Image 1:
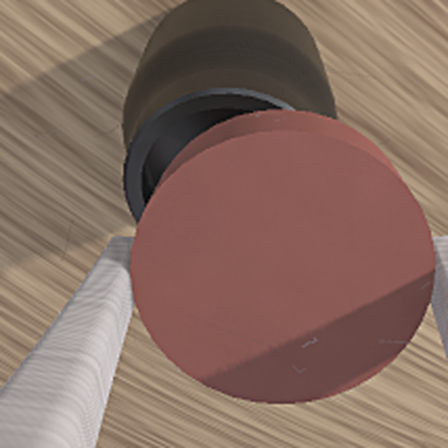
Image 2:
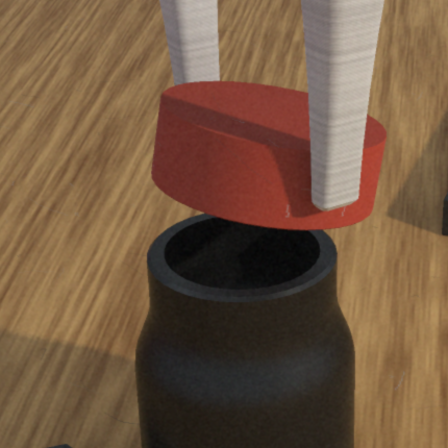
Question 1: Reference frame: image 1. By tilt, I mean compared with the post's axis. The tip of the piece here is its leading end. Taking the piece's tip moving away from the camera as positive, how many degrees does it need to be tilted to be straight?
-12.4°

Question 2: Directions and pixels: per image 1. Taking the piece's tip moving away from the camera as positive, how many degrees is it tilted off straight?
12.4°

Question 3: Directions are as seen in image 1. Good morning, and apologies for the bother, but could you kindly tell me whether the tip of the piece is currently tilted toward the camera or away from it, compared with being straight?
Away

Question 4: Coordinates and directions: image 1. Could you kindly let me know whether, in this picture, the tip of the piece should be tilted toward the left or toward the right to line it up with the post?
The tip should be tilted toward the left.

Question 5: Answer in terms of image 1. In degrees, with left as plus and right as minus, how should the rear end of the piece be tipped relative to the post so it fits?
-1.6°

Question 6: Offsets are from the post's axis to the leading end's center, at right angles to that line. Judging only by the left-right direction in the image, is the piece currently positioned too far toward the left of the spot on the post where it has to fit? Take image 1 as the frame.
No
